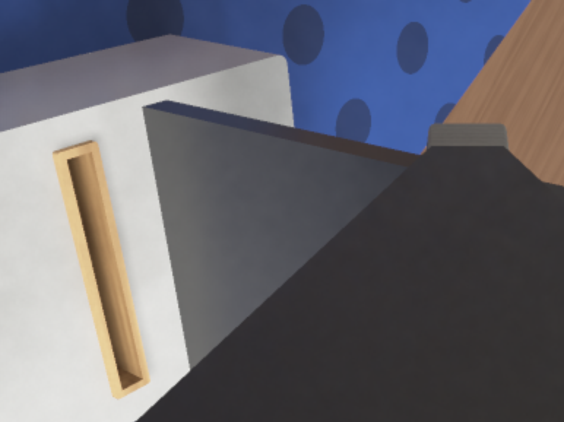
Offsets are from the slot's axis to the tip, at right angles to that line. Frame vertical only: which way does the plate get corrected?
Toward the bottom
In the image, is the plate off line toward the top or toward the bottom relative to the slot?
Toward the top
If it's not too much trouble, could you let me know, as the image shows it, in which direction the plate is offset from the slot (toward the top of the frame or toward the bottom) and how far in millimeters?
Toward the top of the frame, 11.4 mm
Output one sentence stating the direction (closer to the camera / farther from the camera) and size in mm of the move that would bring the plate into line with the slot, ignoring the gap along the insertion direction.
Move it 9.8 mm farther from the camera.
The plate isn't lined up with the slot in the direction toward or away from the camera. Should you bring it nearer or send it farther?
Farther
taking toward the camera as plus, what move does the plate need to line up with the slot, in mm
-9.8 mm
